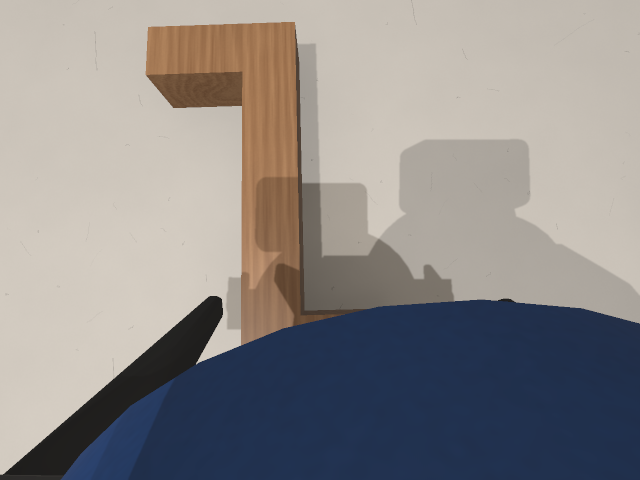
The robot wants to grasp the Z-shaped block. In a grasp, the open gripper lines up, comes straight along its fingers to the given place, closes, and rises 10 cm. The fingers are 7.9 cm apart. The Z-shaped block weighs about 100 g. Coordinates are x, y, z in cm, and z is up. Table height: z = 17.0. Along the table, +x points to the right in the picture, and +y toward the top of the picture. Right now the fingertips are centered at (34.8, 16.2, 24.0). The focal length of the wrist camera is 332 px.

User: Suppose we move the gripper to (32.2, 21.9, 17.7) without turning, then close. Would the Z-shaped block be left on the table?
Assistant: No

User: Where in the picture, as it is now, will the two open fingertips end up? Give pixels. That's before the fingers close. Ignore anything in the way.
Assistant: (214, 183) and (371, 184)

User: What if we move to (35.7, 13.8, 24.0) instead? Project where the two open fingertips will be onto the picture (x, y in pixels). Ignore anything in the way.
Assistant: (250, 393) and (533, 397)
